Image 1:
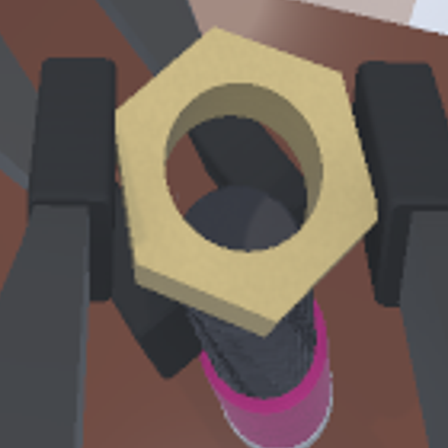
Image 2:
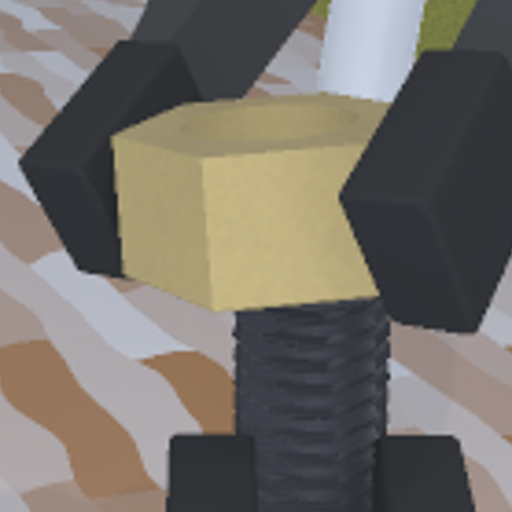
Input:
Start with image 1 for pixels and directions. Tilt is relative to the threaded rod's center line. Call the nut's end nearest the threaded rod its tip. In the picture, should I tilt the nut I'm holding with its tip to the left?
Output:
No
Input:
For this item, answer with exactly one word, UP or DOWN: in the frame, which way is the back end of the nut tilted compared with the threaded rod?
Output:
DOWN
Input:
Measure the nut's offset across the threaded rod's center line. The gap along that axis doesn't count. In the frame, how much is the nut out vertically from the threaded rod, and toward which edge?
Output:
6.2 mm, toward the top edge
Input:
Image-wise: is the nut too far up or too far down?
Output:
Too far up
